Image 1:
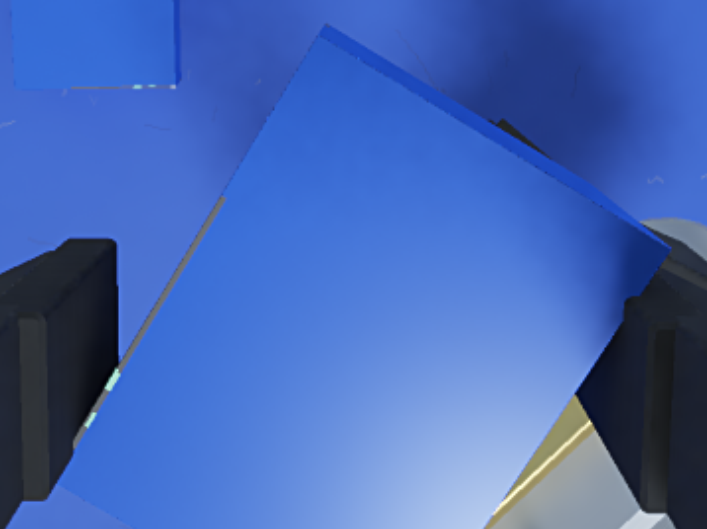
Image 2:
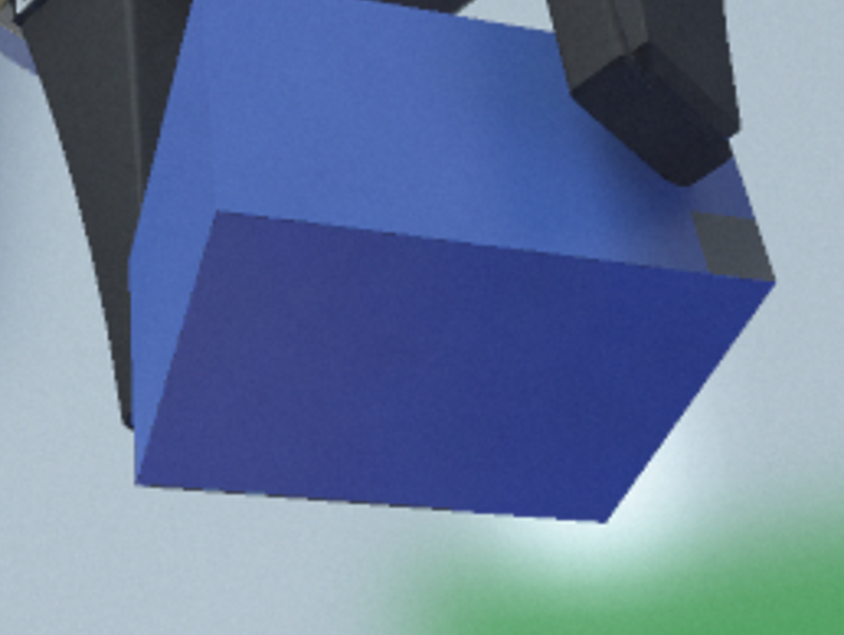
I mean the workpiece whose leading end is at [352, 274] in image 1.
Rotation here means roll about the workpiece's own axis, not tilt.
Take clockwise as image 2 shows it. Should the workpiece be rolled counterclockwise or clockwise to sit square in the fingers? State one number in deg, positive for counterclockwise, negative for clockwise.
-30.7

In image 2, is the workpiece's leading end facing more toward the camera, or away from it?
Toward

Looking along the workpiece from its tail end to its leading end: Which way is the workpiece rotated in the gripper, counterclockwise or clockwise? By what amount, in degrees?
Clockwise, 30.7°
